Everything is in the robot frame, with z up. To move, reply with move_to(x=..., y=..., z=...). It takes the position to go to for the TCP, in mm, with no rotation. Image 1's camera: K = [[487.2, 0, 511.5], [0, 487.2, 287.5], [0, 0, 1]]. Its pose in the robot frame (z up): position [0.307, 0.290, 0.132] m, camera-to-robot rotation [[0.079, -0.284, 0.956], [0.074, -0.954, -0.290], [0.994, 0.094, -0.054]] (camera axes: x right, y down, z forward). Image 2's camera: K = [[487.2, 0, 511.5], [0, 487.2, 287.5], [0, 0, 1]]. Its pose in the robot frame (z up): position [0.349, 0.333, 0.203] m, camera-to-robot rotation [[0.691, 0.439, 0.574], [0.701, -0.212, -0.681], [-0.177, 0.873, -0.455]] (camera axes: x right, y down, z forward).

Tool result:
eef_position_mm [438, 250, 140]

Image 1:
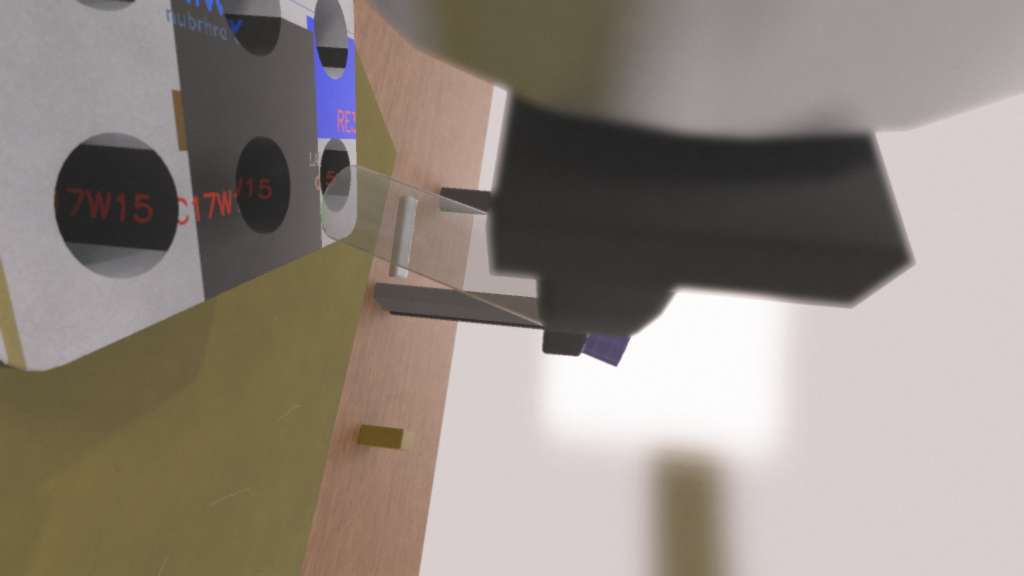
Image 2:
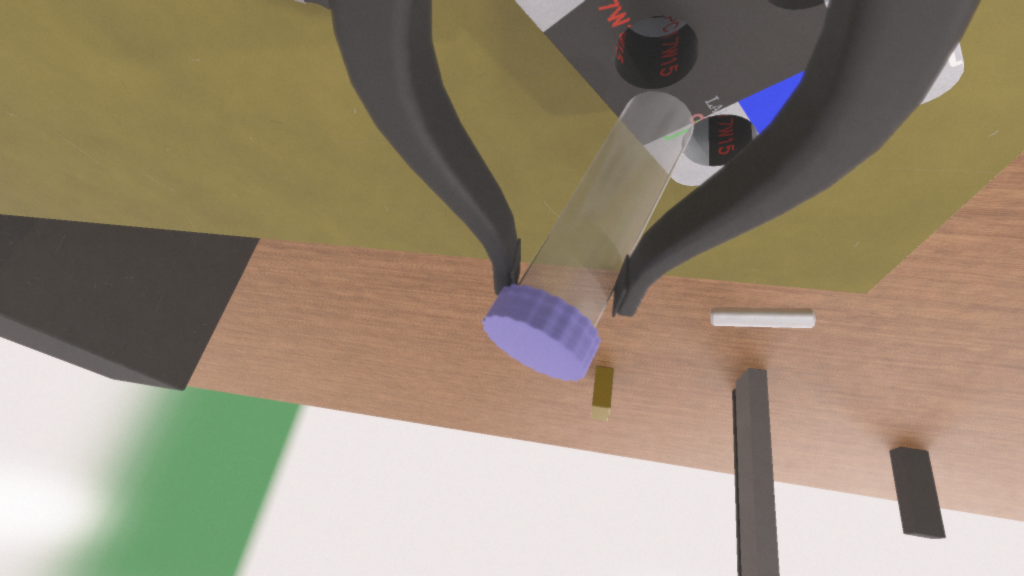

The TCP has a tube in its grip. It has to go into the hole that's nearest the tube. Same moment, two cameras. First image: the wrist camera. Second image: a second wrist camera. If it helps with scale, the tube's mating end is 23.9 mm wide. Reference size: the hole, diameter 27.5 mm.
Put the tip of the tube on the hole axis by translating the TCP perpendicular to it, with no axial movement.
move_to(x=427, y=254, z=140)

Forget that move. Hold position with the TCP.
move_to(x=438, y=250, z=140)
